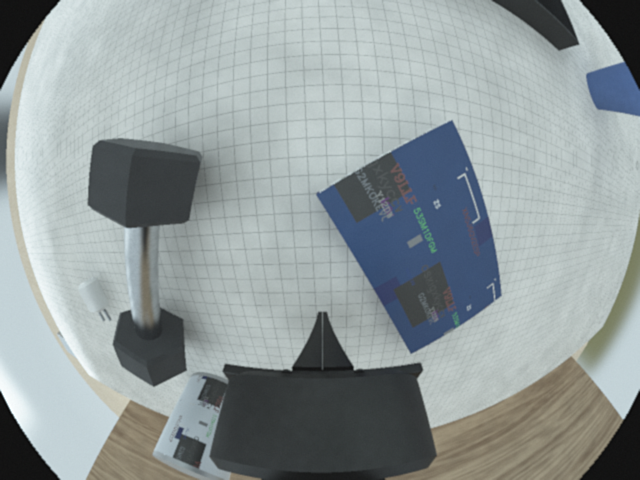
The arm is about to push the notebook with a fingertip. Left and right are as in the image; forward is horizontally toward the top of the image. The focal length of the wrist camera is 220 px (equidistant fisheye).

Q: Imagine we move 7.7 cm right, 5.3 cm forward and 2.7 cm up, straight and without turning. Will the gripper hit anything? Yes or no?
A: No
